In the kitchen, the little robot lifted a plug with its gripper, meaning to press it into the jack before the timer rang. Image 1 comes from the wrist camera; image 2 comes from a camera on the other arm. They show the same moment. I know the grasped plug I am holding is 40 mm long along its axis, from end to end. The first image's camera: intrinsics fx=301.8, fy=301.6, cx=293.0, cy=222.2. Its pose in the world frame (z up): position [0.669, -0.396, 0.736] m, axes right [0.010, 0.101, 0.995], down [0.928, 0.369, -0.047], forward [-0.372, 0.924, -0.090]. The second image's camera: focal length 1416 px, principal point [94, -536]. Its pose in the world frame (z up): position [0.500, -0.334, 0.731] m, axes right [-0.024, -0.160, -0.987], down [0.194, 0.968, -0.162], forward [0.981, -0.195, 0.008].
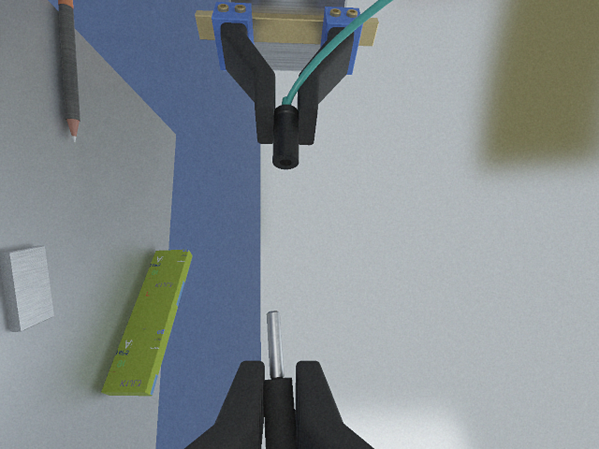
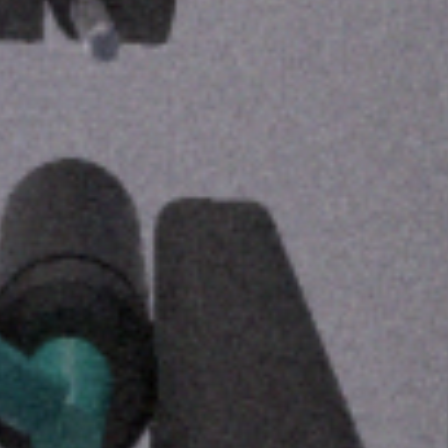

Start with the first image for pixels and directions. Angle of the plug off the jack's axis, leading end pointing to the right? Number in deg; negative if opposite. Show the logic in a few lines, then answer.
Leading end at [273, 311]
30 mm back along its center line: [280, 431]
If it were straight, that would be at [270, 430]
The difference has a component of 10.6 px to the right
At about 3.86 px/mm, that's 10.6 / 3.86 = 2.7 mm
Its tail end leans asin(2.7 / 30) = 5° that way, so its leading end points to the left
=> -5

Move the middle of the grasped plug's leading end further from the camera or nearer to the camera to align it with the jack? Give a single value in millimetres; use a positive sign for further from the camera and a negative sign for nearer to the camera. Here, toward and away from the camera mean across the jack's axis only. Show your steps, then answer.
The first image: leading end at [273, 311], jack at [285, 162]
The second image: leading end at [102, 45], jack at [69, 234]
Let g be the gap along the axis, d the offset away from the first image's camera, and s the offset to the right in the first image
s ≈ -3.3 mm
In the first image it looks 43.6 mm out along the axis: 0.84 g + 0.54 d + 0.01 s = 43.6
In the second image it looks 17.7 mm out along the axis: 0.3 g - 0.96 d = 17.7
Solving: g = 53.1 mm, d = -1.8 mm
=> 1.8

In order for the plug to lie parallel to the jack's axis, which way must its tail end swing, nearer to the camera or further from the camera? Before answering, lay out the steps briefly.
If it were straight, the plug would be seen about 85° from end-on
It's seen about 82° from end-on
Its tail end leans 85 - 82 = 3° nearer to the camera, so its leading end points further from the camera
=> Further

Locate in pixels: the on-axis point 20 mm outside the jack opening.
[285, 212]

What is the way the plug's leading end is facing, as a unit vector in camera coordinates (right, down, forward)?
[-0.09, -0.91, 0.41]

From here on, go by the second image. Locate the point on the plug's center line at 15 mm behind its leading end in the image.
[88, 13]

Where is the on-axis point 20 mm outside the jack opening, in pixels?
[70, 153]

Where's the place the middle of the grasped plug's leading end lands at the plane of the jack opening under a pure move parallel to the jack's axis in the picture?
[116, 203]

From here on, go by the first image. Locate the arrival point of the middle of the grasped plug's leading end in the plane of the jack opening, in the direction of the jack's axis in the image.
[276, 159]
